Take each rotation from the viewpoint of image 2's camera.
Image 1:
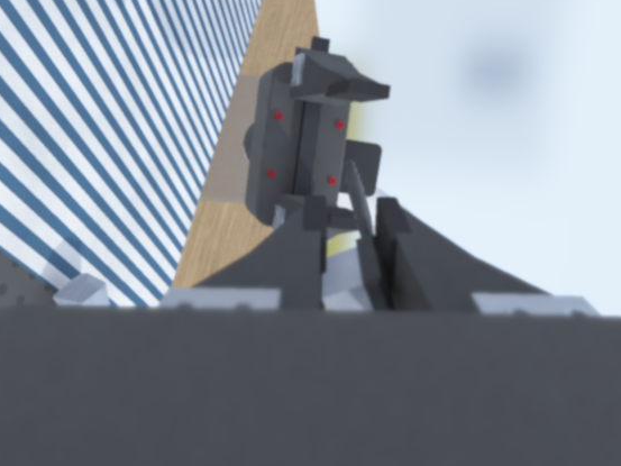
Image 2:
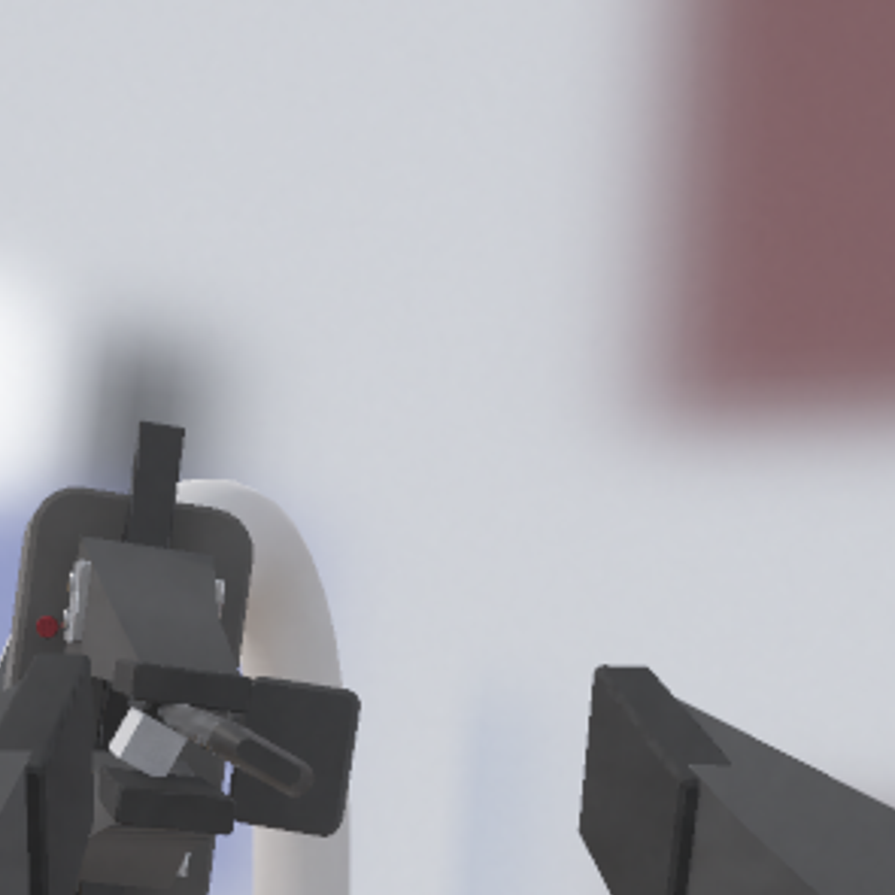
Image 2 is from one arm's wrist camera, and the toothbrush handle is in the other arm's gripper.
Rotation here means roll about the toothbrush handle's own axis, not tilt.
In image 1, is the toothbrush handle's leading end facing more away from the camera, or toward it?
away
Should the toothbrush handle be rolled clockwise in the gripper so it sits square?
no
